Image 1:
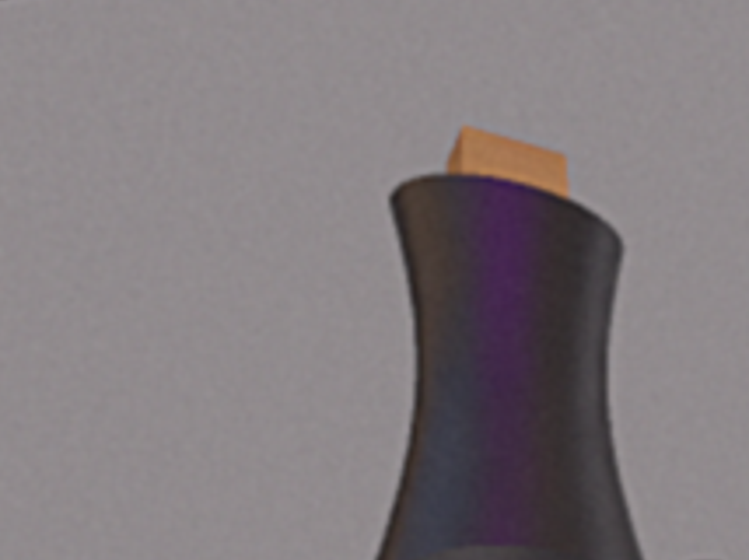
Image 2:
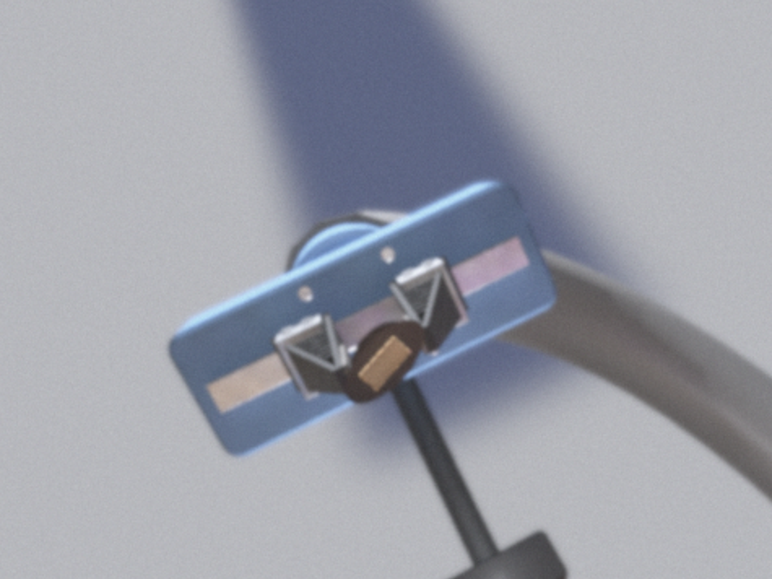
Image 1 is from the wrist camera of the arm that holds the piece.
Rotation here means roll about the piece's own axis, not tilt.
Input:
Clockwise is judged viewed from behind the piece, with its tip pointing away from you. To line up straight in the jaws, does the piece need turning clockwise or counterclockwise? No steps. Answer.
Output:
counterclockwise
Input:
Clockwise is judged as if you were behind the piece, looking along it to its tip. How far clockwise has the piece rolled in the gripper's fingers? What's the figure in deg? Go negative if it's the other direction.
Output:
22
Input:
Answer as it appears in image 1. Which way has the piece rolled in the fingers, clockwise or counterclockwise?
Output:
clockwise
